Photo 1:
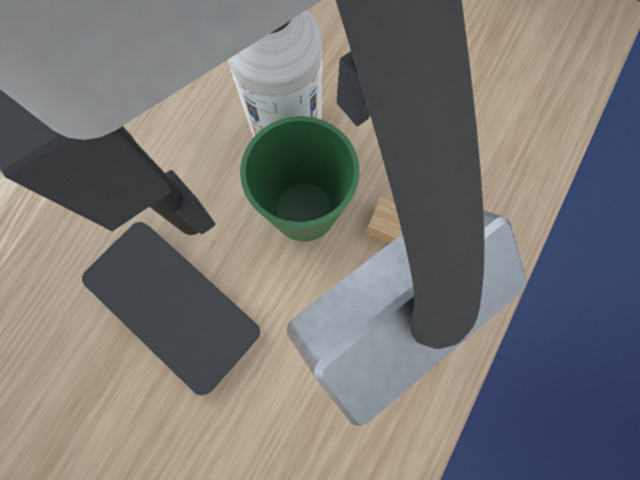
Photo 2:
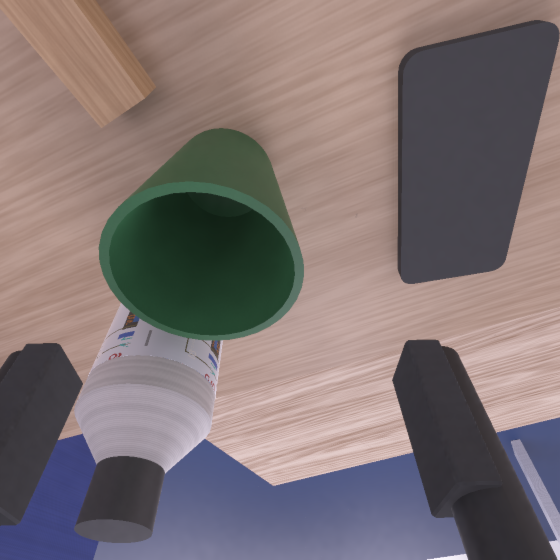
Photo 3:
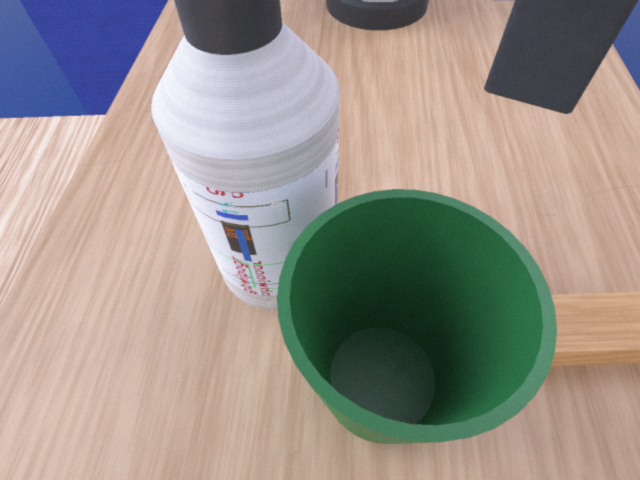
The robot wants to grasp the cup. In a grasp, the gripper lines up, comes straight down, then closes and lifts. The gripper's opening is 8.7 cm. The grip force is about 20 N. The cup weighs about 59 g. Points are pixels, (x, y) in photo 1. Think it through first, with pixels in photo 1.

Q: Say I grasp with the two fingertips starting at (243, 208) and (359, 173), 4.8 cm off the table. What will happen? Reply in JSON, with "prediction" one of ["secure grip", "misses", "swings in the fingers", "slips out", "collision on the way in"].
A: Way in: clear.
The fingers overlap it by 3.7 cm from their tips.
Width at the pads: 7.3 cm
Once gripped, the pads press on it about 5° from head-on.
Weight: about 59 g
Center of mass: (302, 194), 0.1 cm horizontally from the middle of where it's gripped
The pads can hold that.
Answer: {"prediction": "secure grip"}
